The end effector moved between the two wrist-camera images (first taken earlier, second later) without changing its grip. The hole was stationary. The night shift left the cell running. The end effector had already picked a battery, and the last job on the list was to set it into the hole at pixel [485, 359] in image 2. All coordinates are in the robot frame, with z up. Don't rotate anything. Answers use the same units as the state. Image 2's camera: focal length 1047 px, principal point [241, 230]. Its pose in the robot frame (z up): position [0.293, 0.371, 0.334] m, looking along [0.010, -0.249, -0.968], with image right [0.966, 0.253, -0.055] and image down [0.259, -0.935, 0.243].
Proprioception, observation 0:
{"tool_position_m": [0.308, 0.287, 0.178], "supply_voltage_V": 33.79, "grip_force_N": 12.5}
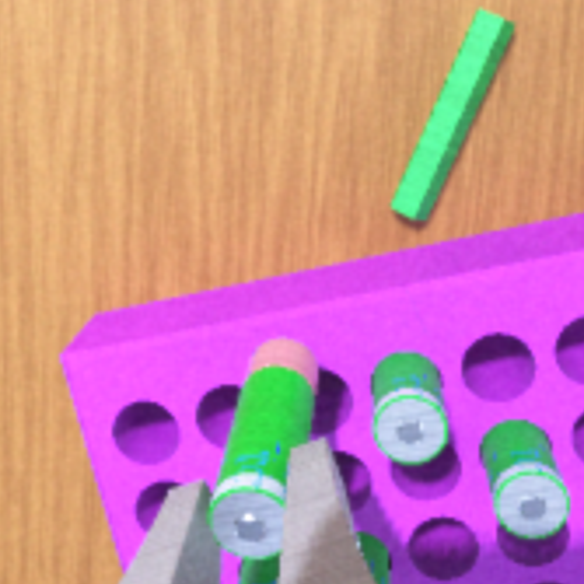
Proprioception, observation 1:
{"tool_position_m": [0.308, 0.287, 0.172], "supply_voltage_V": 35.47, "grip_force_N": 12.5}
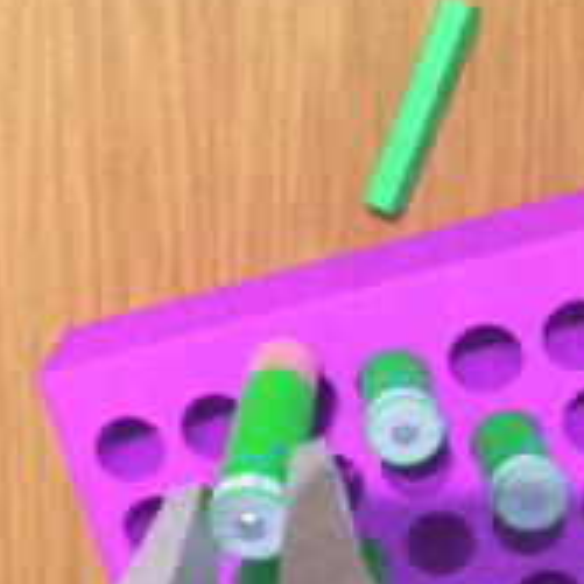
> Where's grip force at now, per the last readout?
12.5 N
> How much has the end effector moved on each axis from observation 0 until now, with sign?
[0.000, 0.000, -0.006]
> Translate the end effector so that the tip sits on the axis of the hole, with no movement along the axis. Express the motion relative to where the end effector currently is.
[0.040, 0.011, 0.000]
